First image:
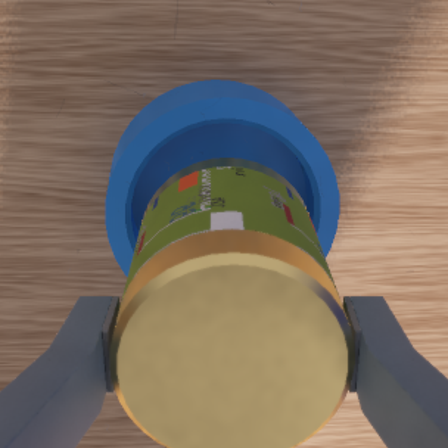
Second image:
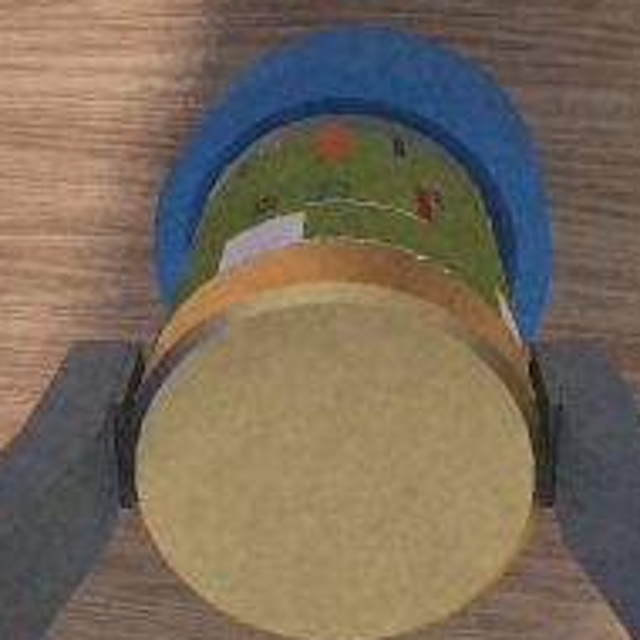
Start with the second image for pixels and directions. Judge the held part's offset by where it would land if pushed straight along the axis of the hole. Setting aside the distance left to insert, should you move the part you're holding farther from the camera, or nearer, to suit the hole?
Farther
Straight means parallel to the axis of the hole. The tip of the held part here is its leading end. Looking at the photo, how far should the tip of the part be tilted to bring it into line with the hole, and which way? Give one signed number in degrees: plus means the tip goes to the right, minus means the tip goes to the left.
5°
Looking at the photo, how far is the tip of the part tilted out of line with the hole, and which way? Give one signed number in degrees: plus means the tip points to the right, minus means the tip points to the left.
-5°
